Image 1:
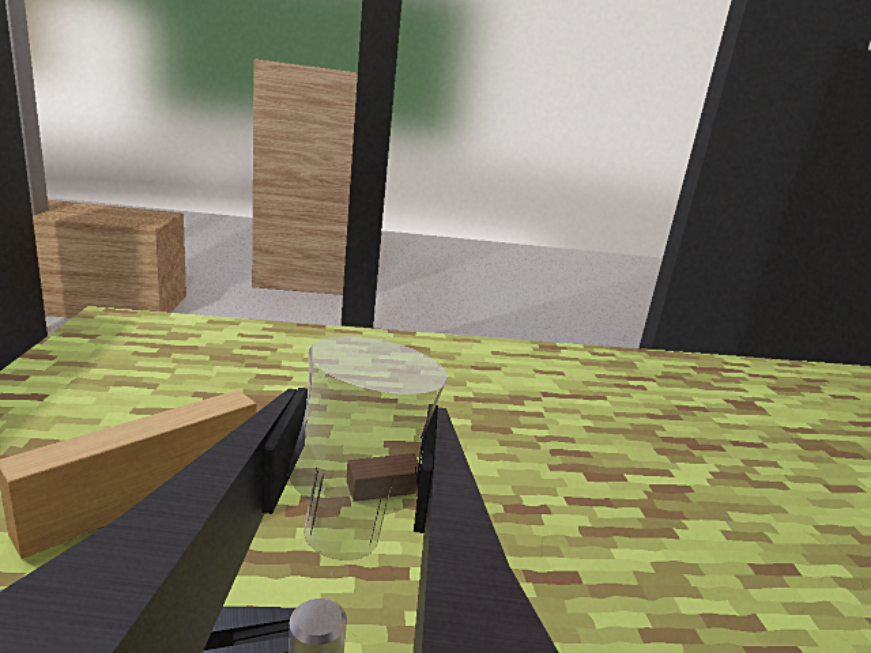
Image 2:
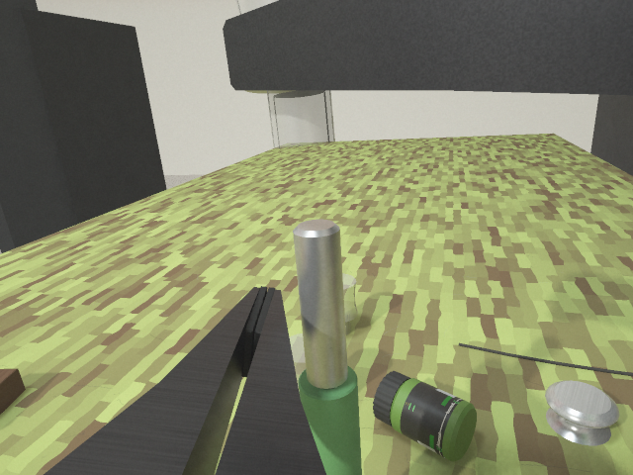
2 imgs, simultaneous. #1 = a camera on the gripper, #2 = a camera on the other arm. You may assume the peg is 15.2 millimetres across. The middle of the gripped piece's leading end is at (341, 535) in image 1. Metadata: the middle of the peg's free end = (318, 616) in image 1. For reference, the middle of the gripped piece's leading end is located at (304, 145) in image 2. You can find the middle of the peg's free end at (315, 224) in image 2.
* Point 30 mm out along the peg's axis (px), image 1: (324, 526)
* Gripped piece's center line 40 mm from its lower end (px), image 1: (371, 397)
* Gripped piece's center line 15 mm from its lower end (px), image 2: (299, 95)
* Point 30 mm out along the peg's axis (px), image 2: (308, 129)
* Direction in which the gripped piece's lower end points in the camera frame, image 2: [0.10, 0.97, 0.20]
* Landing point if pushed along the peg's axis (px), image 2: (310, 220)
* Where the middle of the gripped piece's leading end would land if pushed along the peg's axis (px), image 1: (335, 606)
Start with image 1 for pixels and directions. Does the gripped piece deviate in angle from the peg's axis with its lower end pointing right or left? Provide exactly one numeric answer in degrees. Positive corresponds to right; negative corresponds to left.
-7
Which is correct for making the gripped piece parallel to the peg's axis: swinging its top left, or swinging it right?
Left
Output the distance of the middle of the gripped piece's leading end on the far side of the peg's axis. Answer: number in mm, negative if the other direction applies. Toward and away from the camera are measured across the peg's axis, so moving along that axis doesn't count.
3.2
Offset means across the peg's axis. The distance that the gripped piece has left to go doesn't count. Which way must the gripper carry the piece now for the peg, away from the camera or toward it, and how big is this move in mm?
Toward the camera, 3.2 mm.
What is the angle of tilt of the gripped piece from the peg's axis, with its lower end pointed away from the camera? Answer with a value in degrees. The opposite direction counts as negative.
-4
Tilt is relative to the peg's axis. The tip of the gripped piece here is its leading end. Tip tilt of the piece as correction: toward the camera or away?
As correction, the tip should be tilted 4° away from the camera.
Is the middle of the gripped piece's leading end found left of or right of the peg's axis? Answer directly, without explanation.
Right
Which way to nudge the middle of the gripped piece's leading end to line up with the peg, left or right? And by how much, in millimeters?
Left, 4.4 mm
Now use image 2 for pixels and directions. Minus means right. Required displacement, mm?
-1.7 mm
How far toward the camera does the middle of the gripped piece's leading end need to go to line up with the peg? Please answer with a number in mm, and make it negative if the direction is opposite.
5.1
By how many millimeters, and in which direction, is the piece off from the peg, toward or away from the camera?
5.1 mm away from the camera
